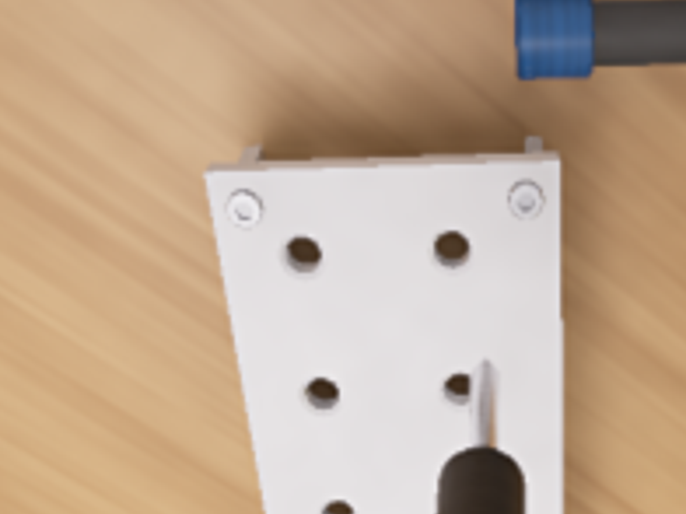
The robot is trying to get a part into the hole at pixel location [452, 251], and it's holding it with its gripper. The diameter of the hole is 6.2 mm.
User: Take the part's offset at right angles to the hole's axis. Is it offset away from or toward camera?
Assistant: Away
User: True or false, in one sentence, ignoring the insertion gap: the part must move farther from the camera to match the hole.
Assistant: False, it must not move farther from the camera.
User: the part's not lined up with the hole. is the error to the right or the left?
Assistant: to the right
